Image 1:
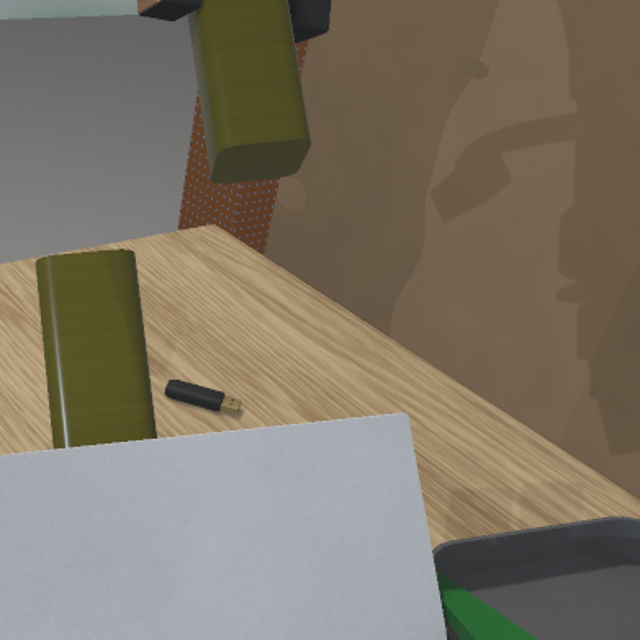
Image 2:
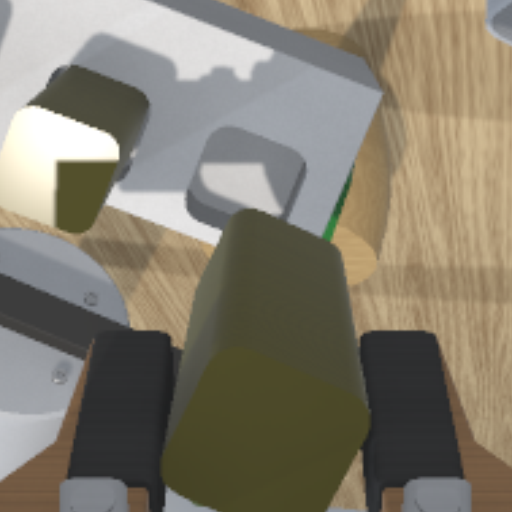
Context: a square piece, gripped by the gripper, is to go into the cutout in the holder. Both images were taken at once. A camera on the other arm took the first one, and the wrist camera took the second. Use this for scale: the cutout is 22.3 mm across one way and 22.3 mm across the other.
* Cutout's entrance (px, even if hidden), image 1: (283, 433)
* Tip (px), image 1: (259, 162)
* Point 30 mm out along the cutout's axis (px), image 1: (261, 287)
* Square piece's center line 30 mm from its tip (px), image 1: (239, 34)
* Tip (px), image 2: (268, 279)
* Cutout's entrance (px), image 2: (245, 185)
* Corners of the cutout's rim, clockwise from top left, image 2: (215, 118), (314, 157), (275, 250), (177, 213)
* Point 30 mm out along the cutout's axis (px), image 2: (242, 229)
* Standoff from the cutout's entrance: 58.1 mm
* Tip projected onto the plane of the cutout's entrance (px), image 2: (268, 182)
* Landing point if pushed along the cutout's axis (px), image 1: (300, 433)
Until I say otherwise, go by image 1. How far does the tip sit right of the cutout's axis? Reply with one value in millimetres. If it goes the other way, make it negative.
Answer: 3.4
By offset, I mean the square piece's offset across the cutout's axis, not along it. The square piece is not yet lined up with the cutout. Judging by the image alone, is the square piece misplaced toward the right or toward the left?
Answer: Toward the right
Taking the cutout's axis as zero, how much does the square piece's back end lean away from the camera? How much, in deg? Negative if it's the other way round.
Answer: -1
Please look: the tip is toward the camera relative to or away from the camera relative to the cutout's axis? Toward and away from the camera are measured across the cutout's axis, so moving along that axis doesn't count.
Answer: Away
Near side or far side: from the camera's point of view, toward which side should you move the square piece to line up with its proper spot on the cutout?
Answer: Near side
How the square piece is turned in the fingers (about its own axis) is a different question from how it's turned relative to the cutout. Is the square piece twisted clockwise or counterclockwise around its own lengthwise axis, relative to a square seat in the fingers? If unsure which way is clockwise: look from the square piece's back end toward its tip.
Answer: Clockwise
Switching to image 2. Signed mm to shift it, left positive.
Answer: 4.8 mm
